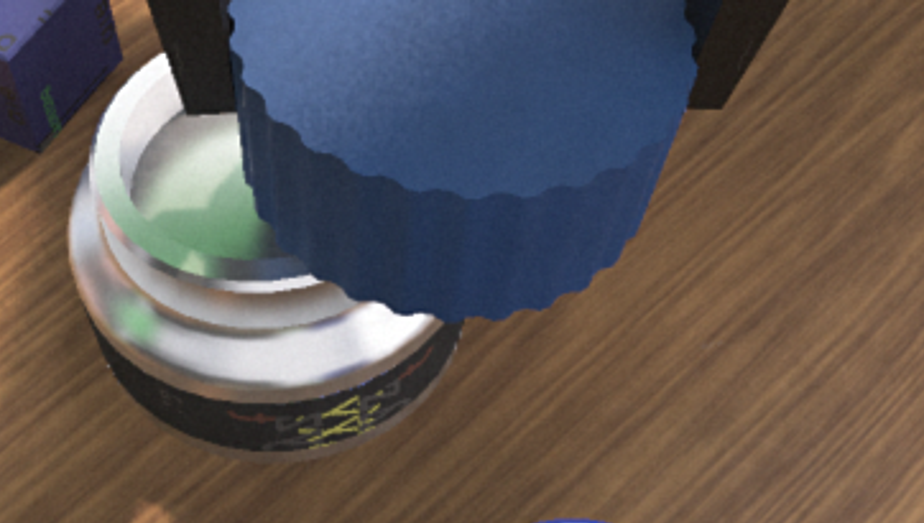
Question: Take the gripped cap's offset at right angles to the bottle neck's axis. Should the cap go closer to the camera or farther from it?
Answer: Farther
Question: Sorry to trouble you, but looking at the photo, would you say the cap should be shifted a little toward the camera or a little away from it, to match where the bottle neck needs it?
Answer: away
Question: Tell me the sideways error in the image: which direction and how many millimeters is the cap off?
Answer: Right, 22.5 mm
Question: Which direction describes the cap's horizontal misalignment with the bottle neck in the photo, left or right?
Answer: Right
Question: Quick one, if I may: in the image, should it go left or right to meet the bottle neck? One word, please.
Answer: left
